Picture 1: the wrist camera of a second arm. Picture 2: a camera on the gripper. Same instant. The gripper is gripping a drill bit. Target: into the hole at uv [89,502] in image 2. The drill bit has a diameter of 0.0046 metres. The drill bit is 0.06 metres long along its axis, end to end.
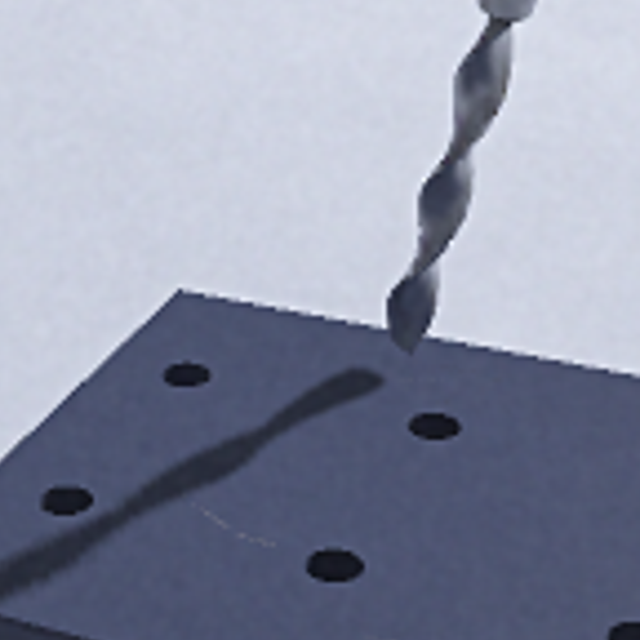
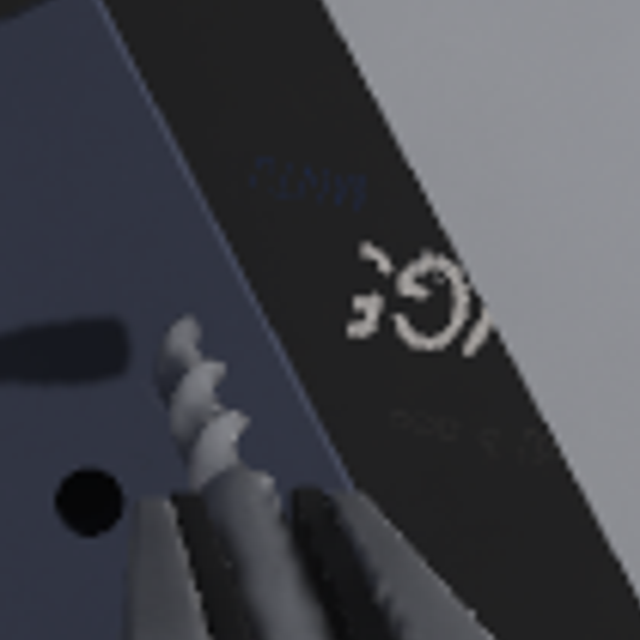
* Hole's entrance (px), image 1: (434, 426)
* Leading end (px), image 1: (401, 337)
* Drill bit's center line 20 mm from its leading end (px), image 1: (459, 152)
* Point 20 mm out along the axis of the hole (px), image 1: (451, 215)
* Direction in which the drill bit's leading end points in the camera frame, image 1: [-0.12, 0.68, 0.72]
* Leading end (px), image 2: (179, 346)
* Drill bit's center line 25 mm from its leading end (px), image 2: (220, 458)
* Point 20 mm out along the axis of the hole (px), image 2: (99, 530)
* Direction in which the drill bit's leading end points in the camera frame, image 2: [-0.01, -0.14, 0.99]
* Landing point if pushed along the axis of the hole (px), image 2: (177, 345)
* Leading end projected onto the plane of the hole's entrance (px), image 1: (399, 361)
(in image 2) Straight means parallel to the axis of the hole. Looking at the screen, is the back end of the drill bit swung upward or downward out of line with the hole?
downward
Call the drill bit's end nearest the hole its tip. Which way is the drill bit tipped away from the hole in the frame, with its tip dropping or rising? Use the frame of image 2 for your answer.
rising
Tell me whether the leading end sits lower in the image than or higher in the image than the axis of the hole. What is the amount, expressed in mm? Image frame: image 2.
11 mm higher
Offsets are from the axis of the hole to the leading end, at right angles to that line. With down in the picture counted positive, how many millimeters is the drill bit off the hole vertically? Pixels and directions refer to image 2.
-11 mm
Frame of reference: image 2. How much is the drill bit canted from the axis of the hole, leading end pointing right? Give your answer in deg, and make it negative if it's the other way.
-2
